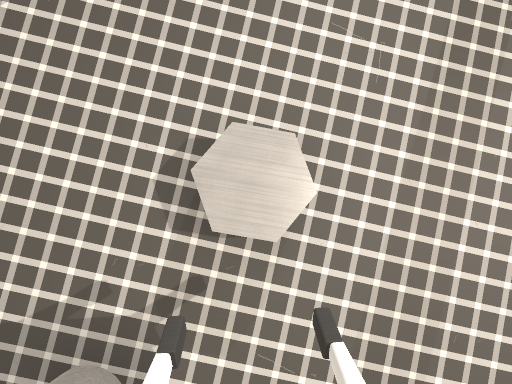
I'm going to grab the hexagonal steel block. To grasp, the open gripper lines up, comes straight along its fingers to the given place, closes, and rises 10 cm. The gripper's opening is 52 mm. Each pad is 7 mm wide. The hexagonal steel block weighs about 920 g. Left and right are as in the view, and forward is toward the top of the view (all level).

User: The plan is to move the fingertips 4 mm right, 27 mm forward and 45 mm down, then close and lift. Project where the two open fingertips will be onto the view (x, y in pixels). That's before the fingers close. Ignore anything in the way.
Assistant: [212, 241] and [299, 237]

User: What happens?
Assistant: It slips out as the fingers close.
